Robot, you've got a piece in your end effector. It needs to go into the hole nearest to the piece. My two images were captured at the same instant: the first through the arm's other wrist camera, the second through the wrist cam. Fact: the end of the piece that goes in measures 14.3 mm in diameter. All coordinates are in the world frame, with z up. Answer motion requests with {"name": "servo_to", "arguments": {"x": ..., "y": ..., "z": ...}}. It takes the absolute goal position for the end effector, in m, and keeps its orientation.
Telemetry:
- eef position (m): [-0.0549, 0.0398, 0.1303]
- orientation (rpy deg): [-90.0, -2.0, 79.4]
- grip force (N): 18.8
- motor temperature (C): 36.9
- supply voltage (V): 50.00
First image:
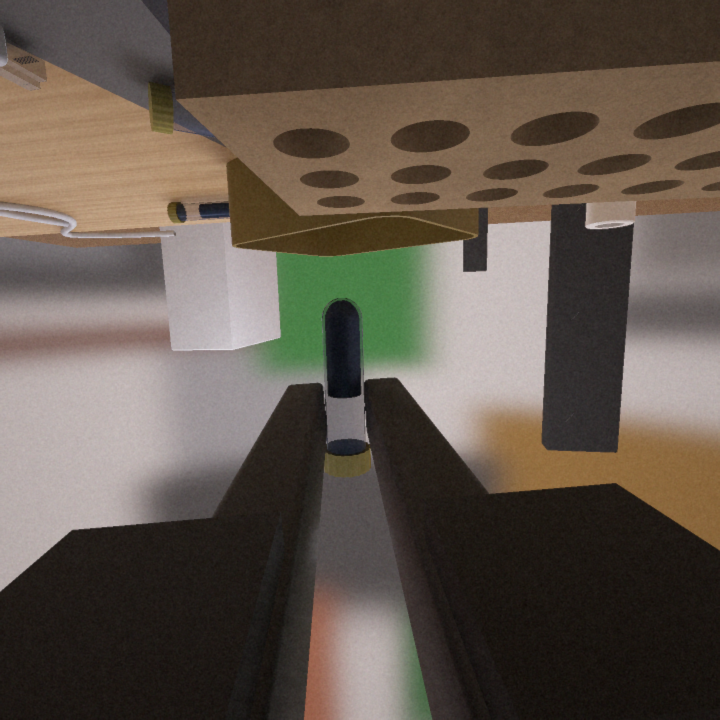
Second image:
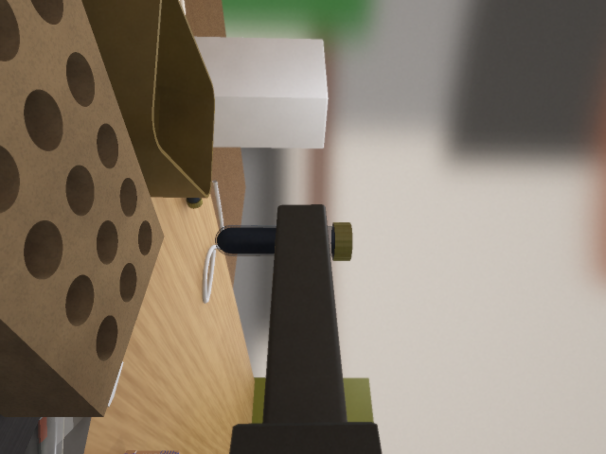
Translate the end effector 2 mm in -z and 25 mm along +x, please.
{"name": "servo_to", "arguments": {"x": -0.0299, "y": 0.0398, "z": 0.1283}}
